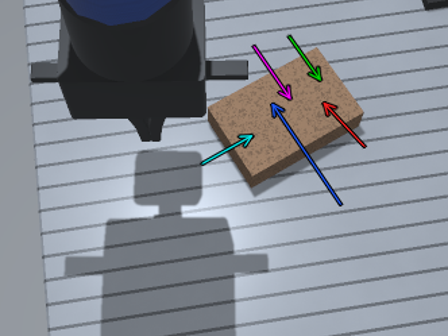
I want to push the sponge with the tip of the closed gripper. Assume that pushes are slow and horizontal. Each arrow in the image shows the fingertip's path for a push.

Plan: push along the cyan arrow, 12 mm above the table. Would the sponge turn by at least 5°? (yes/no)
no
